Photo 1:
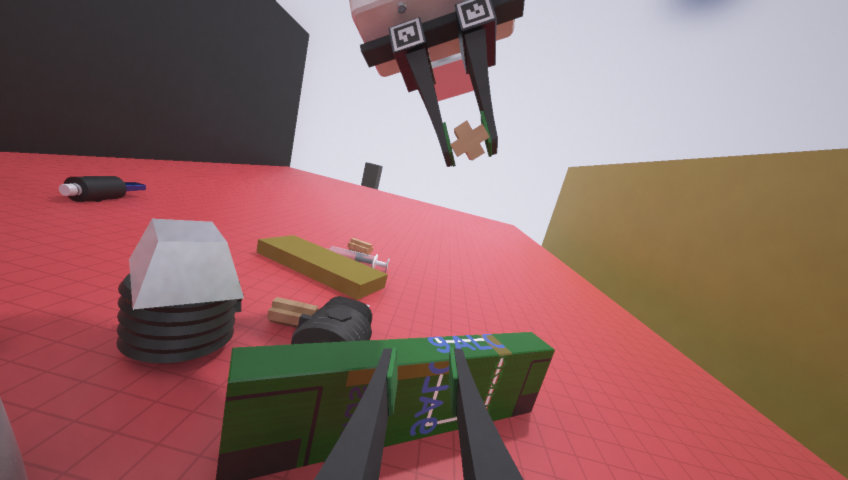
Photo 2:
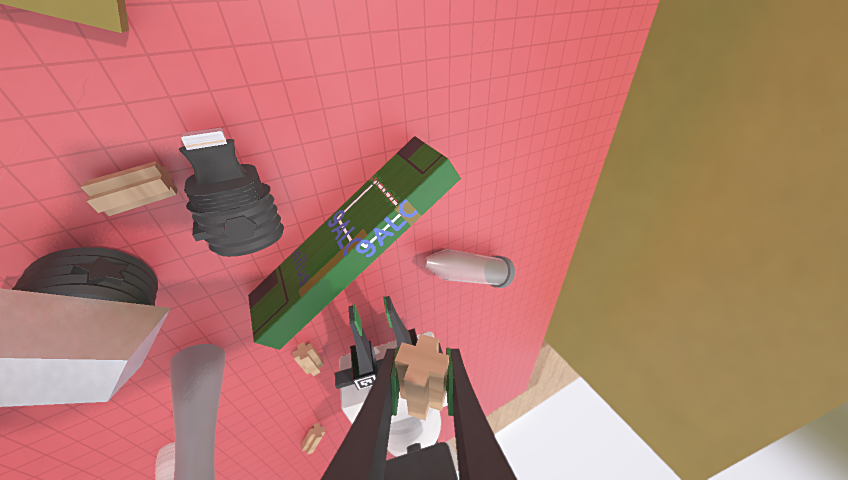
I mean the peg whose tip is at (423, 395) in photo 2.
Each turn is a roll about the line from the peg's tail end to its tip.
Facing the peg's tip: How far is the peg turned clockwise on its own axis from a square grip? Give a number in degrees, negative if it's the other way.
-17

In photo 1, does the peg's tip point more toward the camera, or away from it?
toward

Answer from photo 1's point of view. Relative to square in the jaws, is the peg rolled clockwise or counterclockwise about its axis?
counterclockwise

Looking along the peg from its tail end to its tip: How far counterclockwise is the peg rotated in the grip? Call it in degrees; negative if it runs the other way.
-17
